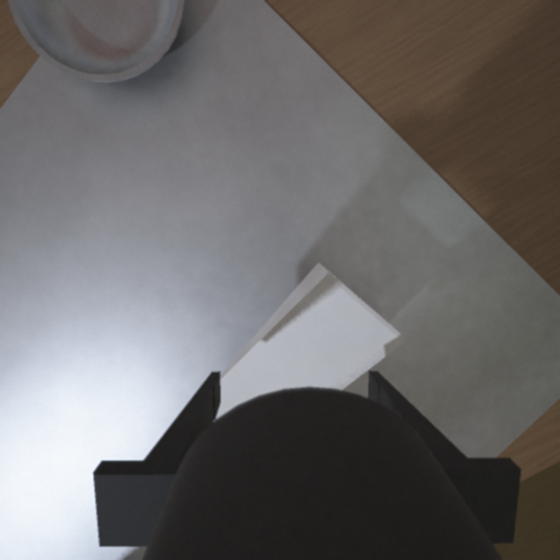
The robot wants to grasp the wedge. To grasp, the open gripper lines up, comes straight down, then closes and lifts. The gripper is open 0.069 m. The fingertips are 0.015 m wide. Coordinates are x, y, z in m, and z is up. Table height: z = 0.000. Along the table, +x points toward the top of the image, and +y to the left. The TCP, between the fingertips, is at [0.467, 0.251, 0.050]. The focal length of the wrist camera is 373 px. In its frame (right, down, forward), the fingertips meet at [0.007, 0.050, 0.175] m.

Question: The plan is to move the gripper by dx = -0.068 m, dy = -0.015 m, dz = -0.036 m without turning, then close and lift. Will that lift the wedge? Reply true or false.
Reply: false

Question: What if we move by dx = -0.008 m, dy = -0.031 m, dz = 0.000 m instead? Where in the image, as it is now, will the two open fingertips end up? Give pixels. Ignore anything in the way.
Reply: [287, 401] and [433, 400]

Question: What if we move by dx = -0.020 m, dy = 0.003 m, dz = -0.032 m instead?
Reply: [224, 396] and [347, 395]
